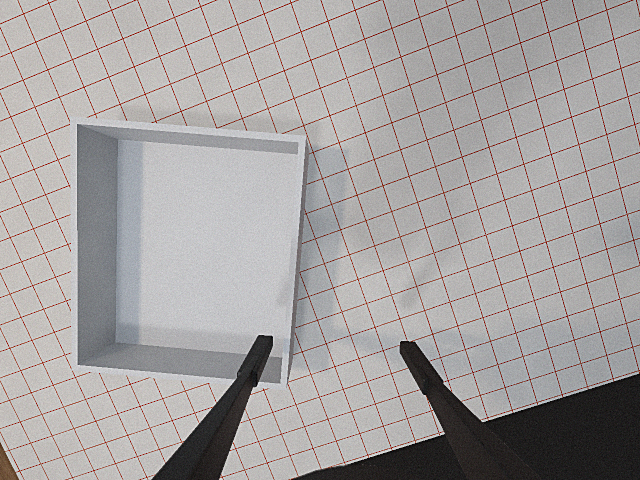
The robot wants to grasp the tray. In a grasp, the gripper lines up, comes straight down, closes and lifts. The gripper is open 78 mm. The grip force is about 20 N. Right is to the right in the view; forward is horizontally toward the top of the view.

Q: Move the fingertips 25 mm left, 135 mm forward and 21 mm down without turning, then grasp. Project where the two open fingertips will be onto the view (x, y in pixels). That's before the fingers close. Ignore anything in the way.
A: (237, 127) and (356, 131)

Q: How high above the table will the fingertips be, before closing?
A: 11 mm

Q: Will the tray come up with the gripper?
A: No
